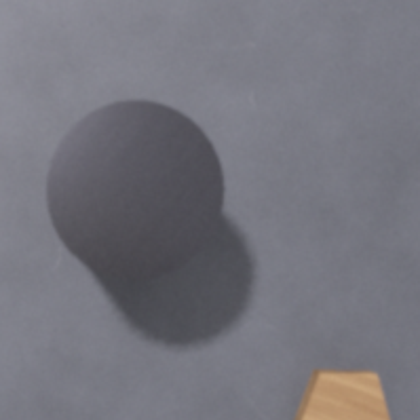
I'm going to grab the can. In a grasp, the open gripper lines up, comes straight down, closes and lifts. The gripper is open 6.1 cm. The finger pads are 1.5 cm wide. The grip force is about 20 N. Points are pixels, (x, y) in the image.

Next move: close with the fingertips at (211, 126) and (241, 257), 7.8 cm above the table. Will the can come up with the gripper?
No.
